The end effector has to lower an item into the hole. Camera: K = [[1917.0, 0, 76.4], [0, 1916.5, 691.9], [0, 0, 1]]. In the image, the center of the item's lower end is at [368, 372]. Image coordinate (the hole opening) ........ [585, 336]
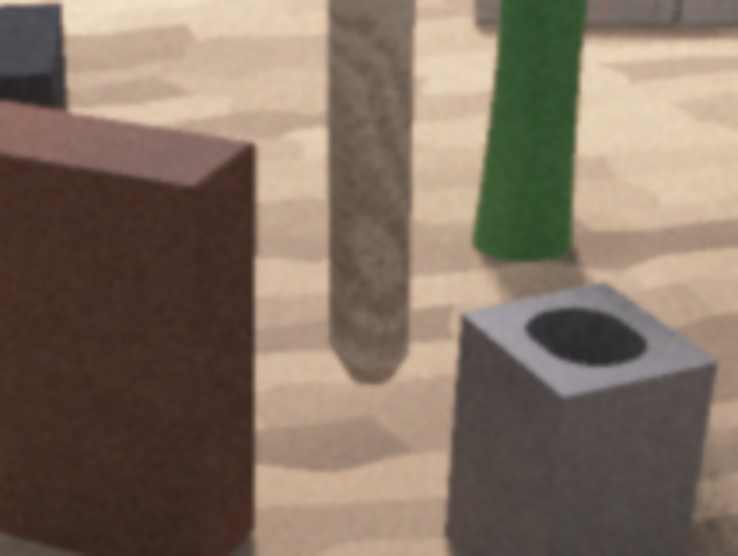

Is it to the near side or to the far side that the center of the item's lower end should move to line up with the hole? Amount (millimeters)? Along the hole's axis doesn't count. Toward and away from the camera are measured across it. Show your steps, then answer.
Bottom at [368, 372], hole at [585, 336]
Gap along the axis ≈ 1.9 mm
Pushed straight in, it lands at [367, 384]
Its miss has a component of 57.7 px to the near side
Scale that way ≈ 3.17 px/mm
Offset = 57.7 / 3.17 = 18.2 mm
Answer: Far side, 18.2 mm

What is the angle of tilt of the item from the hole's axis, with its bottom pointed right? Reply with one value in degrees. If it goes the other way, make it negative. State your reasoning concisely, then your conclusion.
Bottom at [368, 372]
50 mm back along its center line: [370, 12]
If it were straight, that would be at [383, 17]
The difference has a component of 14.8 px left
At about 7.92 px/mm, that's 14.8 / 7.92 = 1.9 mm
Its rear end leans asin(1.9 / 50) = 2° that way, so its bottom points right
Answer: 2

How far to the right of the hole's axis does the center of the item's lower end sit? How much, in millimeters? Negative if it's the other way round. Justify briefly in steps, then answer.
Bottom at [368, 372], hole at [585, 336]
Gap along the axis ≈ 1.9 mm
Pushed straight in, it lands at [367, 384]
Its miss has a component of 213.2 px left
Scale that way ≈ 7.02 px/mm
Offset = 213.2 / 7.02 = 30.4 mm
Answer: -30.4

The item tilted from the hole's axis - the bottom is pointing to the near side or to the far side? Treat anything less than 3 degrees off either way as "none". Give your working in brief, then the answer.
If it were straight, the item would be seen about 63° from end-on
It's seen about 65° from end-on
Its rear end leans 65 - 63 = 2° to the far side, so its bottom points to the near side
Answer: none

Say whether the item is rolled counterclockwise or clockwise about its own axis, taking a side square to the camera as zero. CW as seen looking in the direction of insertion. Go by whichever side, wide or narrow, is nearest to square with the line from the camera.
Counterclockwise

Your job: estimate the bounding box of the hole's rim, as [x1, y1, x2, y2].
[525, 307, 647, 366]

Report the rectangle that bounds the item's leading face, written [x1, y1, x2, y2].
[344, 359, 392, 385]

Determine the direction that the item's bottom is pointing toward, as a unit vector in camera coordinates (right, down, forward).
[0.08, 0.83, 0.55]

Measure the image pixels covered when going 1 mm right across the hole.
7.0

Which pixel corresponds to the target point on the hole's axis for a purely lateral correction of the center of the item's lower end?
[586, 324]
